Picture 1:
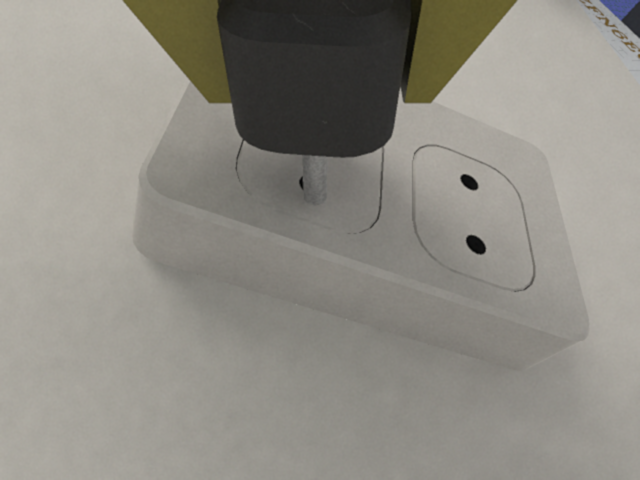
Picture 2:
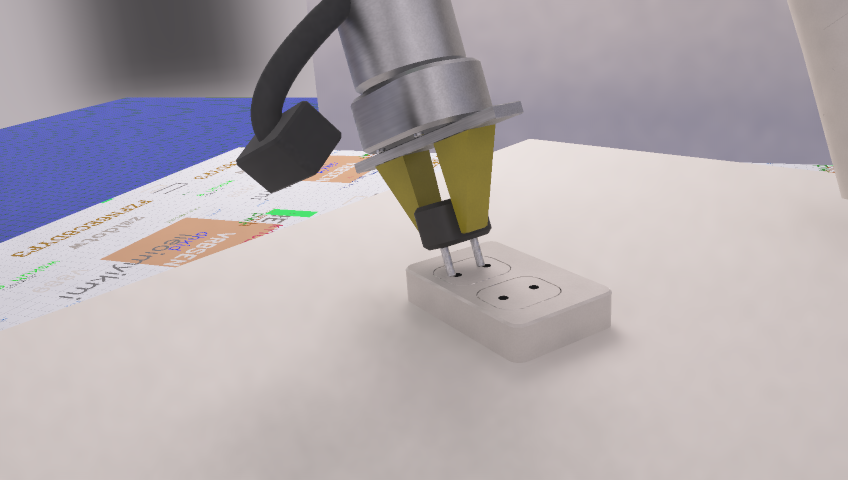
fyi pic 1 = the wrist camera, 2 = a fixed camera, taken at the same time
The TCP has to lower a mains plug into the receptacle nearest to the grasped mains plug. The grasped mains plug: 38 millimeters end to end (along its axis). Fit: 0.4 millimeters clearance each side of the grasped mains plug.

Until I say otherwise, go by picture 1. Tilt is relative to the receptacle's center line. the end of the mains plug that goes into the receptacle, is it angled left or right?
right
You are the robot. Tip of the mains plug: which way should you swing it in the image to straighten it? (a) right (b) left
b
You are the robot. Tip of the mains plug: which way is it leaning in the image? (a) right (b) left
a
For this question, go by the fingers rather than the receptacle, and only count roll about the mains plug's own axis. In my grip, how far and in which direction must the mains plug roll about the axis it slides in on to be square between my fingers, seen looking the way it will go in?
6° counterclockwise
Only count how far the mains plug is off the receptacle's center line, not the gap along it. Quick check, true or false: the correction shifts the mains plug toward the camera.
False
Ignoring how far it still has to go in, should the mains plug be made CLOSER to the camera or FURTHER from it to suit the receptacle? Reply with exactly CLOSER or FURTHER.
FURTHER
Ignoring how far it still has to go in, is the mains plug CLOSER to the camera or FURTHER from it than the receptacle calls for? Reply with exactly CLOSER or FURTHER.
CLOSER
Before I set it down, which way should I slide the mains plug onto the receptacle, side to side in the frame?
Left
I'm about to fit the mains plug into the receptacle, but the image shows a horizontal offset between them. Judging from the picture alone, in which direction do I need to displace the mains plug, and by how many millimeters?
Left, 1.6 mm.
